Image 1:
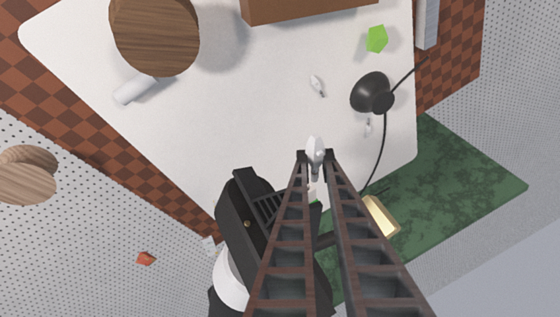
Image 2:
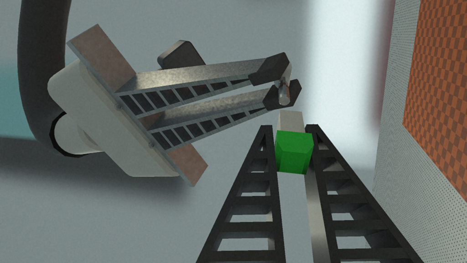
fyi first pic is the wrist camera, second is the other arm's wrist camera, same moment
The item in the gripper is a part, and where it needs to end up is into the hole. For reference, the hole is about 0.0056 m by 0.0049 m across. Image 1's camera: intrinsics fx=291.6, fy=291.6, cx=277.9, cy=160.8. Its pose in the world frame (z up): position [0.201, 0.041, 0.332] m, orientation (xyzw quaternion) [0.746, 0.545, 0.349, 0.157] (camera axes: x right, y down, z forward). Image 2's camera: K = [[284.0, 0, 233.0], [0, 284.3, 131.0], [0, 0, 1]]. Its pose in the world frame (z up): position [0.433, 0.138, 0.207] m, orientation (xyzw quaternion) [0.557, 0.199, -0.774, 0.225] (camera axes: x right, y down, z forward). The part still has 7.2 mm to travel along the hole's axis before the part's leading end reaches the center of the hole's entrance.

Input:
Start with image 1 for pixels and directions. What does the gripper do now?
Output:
Shift the part 5.1 mm left and 1.0 mm toward the camera. Then slide it straight in.
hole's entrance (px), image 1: [306, 187]
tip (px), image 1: [314, 179]
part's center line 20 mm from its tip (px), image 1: [315, 159]
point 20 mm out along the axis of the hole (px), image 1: [305, 169]
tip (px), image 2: [284, 100]
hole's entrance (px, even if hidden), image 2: [288, 121]
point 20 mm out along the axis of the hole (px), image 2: [286, 96]
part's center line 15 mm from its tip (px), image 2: [283, 83]
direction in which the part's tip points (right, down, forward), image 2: [-0.11, 0.59, -0.80]
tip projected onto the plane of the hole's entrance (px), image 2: [285, 110]
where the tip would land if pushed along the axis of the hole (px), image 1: [314, 186]
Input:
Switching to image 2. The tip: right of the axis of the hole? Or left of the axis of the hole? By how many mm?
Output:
1.0 mm left
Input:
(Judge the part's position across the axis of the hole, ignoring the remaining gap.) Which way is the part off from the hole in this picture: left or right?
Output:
left
